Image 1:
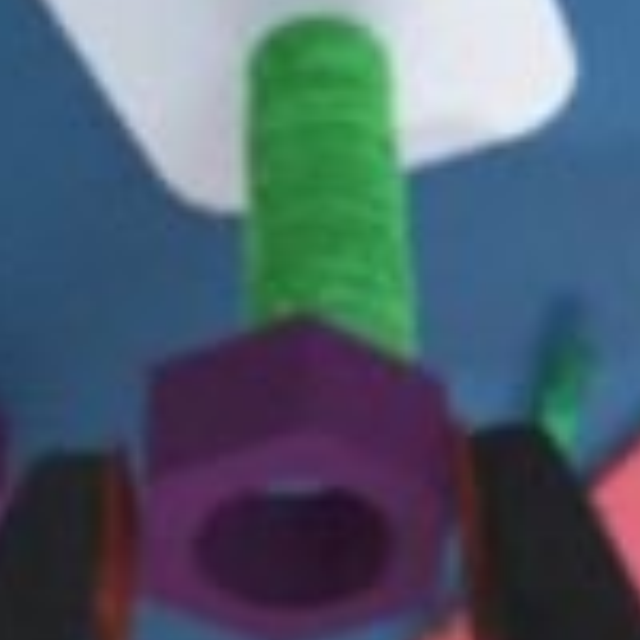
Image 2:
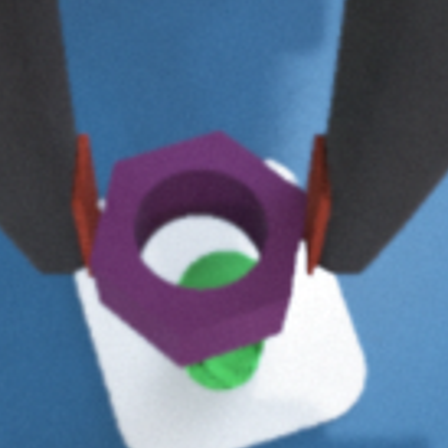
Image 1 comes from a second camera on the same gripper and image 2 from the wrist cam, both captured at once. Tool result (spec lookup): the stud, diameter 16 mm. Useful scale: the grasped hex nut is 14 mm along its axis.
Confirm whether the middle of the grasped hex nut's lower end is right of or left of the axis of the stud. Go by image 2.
Left

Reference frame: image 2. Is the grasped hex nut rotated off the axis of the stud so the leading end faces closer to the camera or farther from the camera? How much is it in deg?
Closer, 6°

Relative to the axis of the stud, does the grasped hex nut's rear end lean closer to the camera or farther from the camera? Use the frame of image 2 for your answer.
Farther
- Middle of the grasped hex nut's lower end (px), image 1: (290, 430)
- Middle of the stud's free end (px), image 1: (332, 350)
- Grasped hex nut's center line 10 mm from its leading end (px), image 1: (293, 516)
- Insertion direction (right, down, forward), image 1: [-0.04, -0.70, 0.72]
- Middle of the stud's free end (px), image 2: (226, 297)
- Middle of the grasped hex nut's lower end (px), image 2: (199, 270)
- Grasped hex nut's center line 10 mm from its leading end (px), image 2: (200, 239)
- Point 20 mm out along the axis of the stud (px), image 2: (230, 254)
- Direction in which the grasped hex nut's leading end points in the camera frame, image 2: [-0.01, 0.33, 0.94]
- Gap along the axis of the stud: 9.7 mm
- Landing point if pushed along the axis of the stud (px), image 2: (199, 289)
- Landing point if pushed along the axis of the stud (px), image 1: (287, 345)

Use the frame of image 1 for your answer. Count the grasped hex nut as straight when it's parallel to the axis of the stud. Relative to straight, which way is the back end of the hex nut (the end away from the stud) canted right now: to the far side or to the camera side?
Camera side
